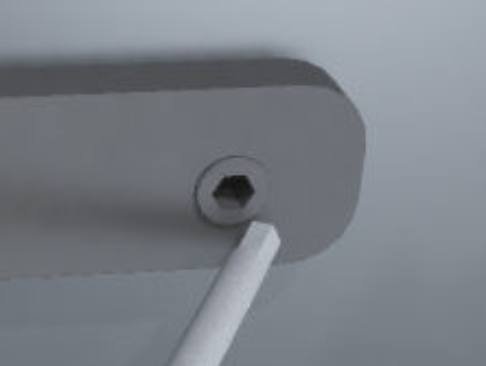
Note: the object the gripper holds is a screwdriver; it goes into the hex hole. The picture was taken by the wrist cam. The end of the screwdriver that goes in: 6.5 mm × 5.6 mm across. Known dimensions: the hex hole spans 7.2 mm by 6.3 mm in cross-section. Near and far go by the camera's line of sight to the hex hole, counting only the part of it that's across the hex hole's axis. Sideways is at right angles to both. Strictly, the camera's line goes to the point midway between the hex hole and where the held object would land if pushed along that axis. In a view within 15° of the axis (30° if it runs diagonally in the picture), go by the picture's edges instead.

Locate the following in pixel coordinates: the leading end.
(261, 237)
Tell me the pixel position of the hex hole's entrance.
(233, 193)
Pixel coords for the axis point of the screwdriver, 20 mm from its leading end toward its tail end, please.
(230, 295)
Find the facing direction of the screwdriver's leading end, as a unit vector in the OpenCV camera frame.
[0.39, -0.46, 0.80]
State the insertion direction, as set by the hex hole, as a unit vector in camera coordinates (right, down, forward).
[-0.11, -0.50, 0.86]
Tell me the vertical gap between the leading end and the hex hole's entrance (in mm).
1.5 mm
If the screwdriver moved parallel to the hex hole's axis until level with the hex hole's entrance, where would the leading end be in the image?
(259, 232)
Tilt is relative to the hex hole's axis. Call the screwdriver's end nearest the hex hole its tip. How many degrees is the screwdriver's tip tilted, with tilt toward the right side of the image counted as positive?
25°
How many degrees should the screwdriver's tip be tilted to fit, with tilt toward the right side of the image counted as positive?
-25°
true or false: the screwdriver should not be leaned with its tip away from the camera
true
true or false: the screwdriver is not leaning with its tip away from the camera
false
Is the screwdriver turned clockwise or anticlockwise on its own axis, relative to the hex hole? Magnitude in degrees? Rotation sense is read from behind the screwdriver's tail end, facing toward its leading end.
0°
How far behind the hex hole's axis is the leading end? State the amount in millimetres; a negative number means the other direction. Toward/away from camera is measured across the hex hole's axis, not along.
+9.1
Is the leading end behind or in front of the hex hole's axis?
Behind
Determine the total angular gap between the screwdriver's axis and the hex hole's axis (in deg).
29°
